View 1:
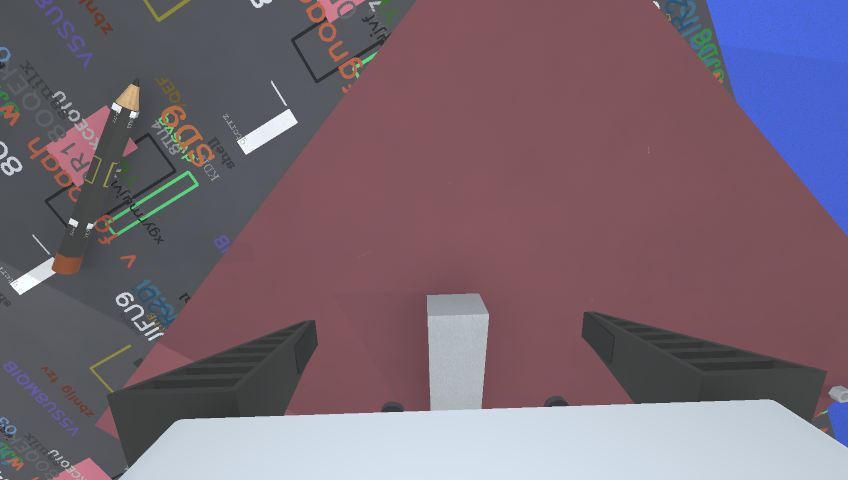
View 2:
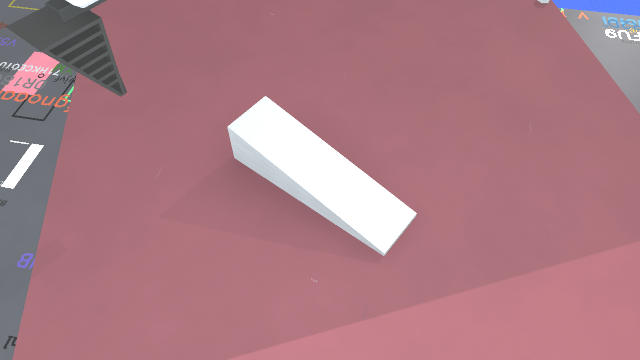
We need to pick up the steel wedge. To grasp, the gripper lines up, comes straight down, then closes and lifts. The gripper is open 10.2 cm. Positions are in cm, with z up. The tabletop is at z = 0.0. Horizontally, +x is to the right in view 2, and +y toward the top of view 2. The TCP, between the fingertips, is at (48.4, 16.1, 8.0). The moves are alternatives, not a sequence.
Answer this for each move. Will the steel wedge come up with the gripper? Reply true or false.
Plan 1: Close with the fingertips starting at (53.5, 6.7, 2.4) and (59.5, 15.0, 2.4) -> false
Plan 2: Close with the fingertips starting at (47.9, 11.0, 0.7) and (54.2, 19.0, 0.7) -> true
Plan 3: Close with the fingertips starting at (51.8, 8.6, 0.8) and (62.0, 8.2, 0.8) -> false
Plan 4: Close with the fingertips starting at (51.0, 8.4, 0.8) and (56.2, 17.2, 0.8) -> true
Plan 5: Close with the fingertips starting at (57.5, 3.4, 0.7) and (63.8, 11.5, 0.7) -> false
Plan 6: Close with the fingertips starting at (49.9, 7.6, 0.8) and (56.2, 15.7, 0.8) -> true
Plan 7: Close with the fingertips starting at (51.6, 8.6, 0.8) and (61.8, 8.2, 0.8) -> false
